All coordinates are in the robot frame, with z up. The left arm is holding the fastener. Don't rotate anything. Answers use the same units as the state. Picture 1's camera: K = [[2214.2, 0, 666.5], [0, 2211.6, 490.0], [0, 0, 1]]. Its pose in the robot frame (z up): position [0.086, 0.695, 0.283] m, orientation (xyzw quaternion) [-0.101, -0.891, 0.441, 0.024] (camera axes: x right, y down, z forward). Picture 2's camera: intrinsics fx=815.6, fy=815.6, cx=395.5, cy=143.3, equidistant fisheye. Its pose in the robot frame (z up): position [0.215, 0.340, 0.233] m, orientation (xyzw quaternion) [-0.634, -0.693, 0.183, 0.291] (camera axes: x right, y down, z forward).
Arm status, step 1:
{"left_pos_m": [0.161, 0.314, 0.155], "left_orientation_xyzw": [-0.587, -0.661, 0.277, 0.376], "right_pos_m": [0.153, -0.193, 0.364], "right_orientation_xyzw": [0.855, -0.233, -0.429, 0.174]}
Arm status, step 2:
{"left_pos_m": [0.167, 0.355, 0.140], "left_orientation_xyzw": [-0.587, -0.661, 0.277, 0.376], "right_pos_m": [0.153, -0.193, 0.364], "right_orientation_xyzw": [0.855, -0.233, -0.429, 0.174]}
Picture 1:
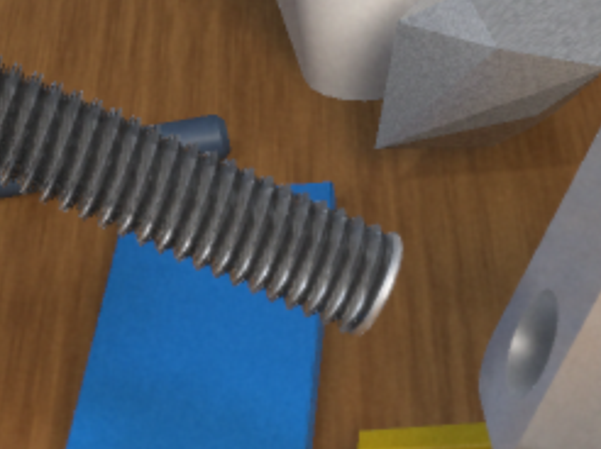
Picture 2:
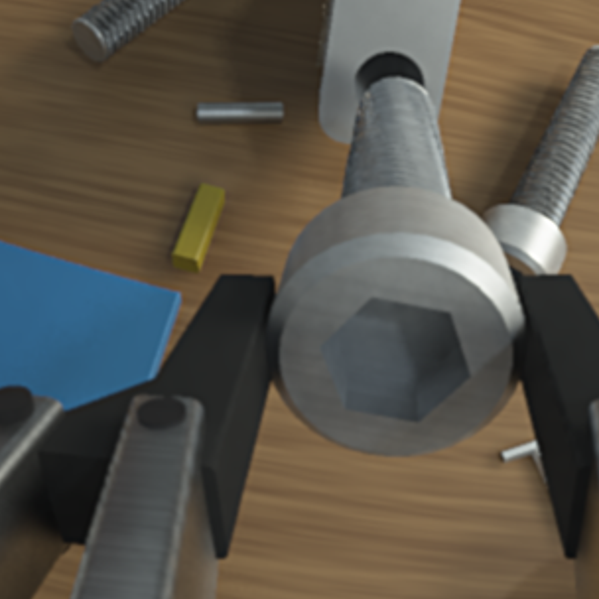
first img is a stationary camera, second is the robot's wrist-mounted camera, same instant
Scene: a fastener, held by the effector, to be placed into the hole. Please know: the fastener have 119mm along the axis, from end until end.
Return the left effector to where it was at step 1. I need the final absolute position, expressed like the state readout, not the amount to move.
[0.161, 0.314, 0.155]
